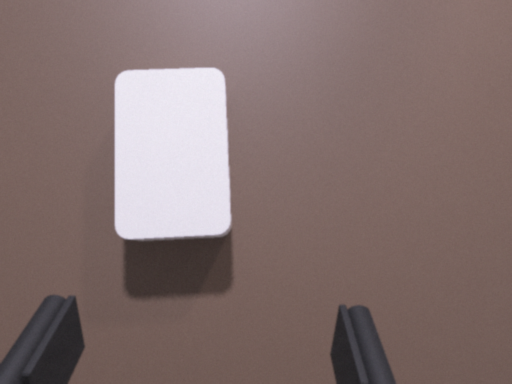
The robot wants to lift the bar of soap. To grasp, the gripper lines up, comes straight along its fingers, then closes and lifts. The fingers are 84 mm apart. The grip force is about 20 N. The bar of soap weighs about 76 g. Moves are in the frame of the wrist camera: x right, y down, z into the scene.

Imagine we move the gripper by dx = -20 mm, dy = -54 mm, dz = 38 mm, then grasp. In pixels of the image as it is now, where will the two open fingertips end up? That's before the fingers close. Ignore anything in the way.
[73, 165] and [271, 173]

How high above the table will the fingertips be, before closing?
36 mm

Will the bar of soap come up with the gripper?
No
